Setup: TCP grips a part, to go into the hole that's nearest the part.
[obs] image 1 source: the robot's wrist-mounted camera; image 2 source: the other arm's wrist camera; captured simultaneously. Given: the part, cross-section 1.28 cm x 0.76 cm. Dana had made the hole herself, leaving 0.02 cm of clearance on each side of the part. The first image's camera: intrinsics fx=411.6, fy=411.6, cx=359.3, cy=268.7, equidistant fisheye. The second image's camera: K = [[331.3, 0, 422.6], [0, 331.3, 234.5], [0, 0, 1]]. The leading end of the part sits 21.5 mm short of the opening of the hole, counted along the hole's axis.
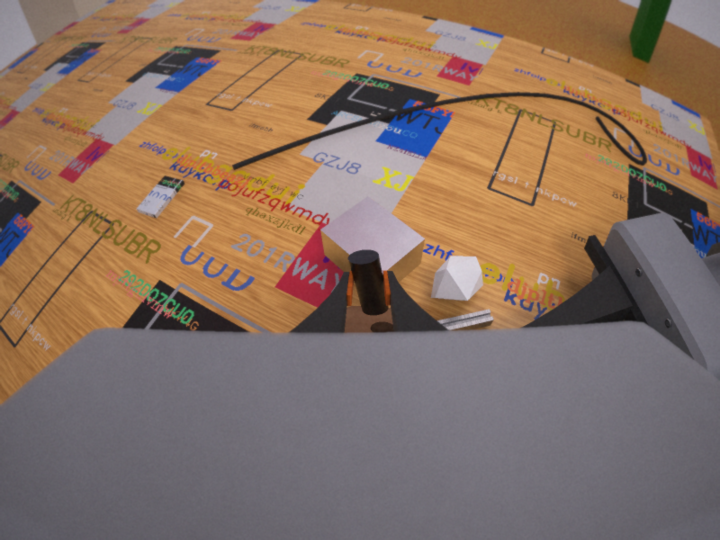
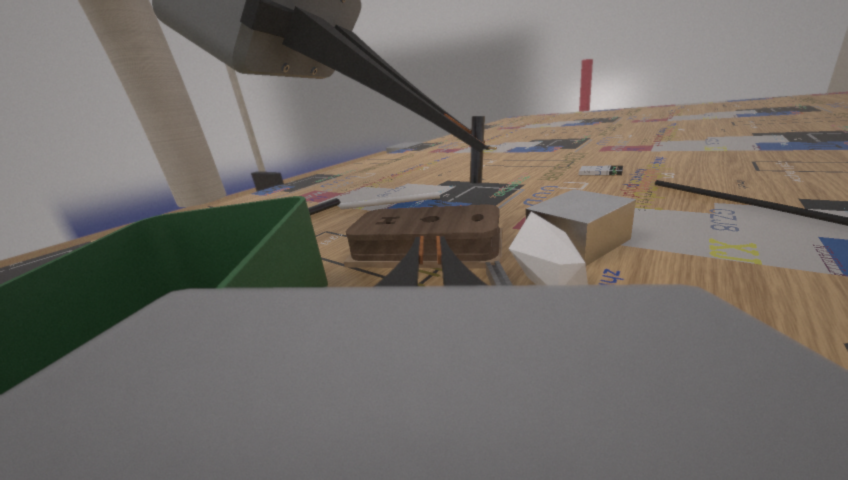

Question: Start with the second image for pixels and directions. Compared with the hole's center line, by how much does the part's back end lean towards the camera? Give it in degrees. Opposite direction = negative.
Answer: -7
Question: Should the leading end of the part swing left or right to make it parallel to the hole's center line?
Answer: right
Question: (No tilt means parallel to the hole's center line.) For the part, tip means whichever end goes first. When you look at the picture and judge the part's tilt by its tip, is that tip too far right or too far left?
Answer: The tip is too far left.
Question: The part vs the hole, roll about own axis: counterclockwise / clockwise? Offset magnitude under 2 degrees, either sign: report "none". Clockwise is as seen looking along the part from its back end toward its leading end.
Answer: counterclockwise
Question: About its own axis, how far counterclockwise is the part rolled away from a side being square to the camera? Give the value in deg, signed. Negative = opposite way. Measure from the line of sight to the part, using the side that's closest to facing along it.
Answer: -1
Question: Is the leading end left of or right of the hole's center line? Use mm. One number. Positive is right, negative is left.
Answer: +0.3
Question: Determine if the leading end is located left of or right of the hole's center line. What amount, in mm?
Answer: 0.3 mm right
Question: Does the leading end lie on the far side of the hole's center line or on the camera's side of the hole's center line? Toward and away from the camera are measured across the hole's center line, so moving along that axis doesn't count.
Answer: far side
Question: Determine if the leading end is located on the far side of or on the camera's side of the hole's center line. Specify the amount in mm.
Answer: 4.1 mm to the far side
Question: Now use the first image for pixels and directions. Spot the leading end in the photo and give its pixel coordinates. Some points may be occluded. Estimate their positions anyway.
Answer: (375, 308)
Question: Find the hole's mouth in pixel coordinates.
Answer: (382, 328)
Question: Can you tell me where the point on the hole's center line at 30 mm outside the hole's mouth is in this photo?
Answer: (384, 300)
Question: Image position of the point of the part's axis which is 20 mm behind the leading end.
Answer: (369, 283)
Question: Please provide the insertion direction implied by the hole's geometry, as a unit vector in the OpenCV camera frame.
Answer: [0.02, 0.56, 0.83]
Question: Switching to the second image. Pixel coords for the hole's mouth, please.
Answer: (477, 217)
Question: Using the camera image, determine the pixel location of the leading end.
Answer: (475, 182)
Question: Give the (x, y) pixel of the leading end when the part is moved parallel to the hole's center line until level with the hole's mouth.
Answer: (477, 215)
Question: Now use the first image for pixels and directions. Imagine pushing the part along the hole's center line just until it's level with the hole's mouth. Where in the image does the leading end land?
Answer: (374, 328)
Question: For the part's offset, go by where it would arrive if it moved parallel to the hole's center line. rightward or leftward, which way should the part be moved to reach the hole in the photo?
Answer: rightward
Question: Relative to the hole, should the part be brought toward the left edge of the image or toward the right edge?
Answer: It should be brought toward the right edge.
